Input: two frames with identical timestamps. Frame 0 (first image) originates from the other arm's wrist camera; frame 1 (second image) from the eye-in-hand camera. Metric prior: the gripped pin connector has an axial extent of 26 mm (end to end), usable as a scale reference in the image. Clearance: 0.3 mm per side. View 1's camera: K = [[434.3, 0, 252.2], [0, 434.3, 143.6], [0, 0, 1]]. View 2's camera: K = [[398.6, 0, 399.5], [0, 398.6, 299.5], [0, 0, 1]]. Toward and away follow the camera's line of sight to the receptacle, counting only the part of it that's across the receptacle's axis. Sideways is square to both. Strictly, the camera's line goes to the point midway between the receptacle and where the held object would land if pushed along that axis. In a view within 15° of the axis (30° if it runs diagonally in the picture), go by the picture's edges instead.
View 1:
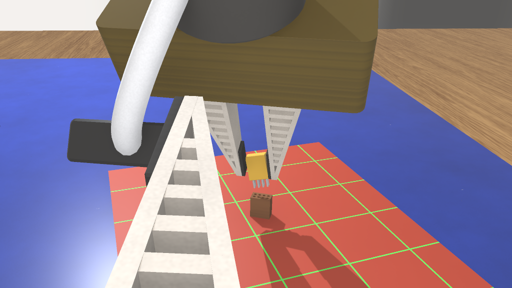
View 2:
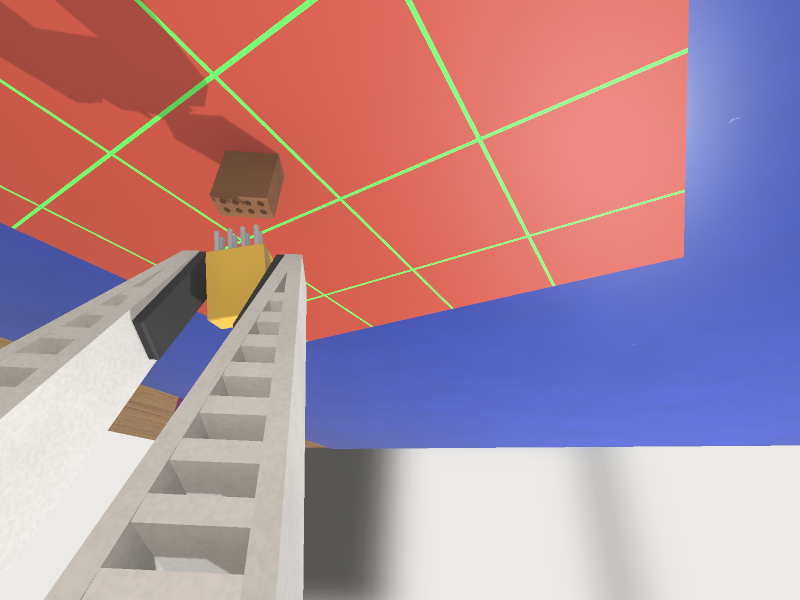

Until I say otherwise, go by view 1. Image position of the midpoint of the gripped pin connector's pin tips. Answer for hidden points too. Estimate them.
(261, 186)
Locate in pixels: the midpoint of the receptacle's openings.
(261, 196)
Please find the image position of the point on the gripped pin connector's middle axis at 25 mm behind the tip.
(255, 155)
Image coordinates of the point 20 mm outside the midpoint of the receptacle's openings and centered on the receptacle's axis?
(262, 173)
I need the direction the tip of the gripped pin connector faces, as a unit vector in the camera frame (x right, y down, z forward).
[0.18, 0.96, 0.22]
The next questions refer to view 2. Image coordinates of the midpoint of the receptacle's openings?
(242, 207)
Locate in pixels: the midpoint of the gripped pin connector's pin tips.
(238, 232)
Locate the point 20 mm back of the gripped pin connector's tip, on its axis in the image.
(242, 298)
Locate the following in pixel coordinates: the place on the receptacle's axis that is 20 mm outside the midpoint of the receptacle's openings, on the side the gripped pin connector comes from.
(225, 266)
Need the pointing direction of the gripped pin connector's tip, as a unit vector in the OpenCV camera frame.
[-0.19, -0.93, 0.33]
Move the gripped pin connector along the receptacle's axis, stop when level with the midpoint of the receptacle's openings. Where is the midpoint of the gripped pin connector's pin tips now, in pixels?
(245, 209)
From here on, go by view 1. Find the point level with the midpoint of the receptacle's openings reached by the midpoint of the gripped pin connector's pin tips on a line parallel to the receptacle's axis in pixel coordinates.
(261, 195)
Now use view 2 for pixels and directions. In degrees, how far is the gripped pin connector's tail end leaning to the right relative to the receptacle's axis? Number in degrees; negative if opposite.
16
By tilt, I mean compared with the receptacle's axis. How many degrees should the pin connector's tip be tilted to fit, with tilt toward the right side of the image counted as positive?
16°
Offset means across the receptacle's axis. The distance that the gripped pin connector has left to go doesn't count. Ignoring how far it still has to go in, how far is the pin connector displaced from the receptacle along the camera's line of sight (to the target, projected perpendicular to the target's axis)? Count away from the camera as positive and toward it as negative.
+0.9 mm
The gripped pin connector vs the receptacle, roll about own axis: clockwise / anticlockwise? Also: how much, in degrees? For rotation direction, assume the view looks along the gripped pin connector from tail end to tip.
anticlockwise, 3°
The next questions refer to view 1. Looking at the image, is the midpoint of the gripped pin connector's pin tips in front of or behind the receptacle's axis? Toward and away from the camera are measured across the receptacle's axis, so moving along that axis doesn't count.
behind
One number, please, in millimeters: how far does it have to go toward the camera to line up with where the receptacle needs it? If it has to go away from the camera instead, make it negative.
+1.2 mm
